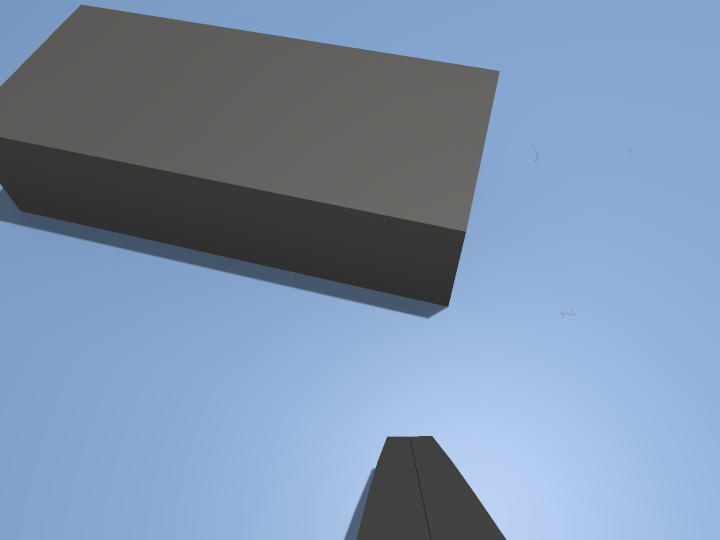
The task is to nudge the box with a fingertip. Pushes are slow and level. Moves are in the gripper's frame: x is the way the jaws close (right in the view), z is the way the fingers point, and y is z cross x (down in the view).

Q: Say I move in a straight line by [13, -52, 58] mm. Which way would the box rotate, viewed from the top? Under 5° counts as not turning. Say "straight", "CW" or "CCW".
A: CCW

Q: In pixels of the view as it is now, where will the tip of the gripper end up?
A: [439, 178]

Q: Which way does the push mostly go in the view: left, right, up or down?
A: up

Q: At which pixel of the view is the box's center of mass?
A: [250, 143]

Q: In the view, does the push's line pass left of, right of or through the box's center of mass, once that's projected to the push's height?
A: Right of it
